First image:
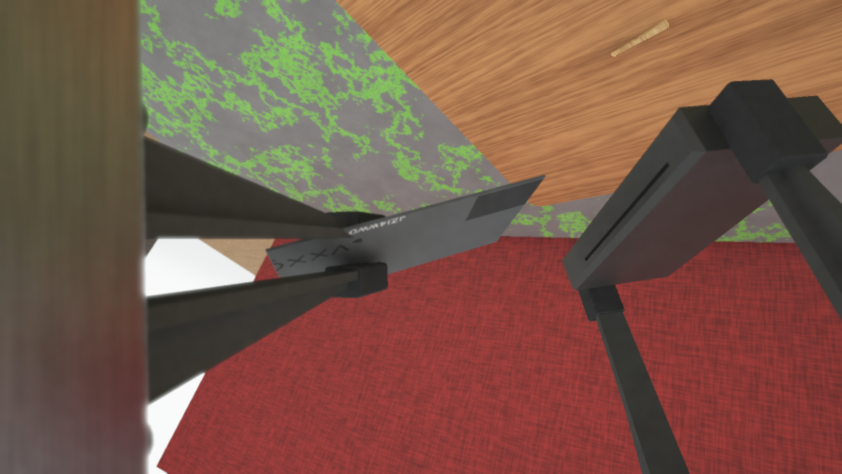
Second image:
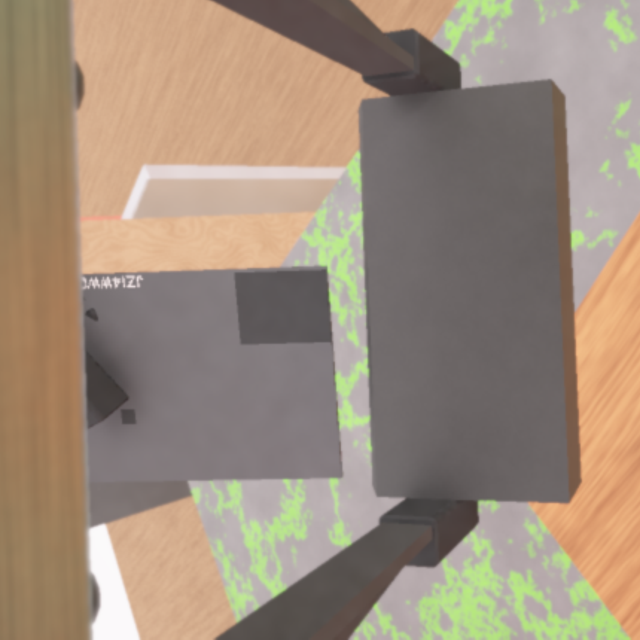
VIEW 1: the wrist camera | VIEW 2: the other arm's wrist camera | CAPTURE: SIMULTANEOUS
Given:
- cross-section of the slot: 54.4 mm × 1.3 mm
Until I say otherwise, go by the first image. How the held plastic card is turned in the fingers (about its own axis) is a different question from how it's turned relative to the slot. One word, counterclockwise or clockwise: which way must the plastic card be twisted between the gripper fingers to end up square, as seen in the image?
clockwise
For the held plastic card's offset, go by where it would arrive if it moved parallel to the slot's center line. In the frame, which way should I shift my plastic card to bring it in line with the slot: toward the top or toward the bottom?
bottom
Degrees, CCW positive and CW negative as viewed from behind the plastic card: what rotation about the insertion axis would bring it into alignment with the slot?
8°
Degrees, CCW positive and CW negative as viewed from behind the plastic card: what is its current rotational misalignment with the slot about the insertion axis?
-8°
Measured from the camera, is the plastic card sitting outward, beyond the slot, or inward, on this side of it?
Outward
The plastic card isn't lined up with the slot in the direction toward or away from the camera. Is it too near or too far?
Too far
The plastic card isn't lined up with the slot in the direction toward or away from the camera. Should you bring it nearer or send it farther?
Nearer
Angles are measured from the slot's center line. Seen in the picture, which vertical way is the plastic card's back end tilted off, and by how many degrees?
Down, 9°
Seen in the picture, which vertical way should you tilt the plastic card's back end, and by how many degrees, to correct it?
Up, 9°
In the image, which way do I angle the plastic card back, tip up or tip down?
Tip down
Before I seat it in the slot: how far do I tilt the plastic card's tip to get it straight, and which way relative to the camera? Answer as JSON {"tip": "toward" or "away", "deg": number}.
{"tip": "toward", "deg": 5}
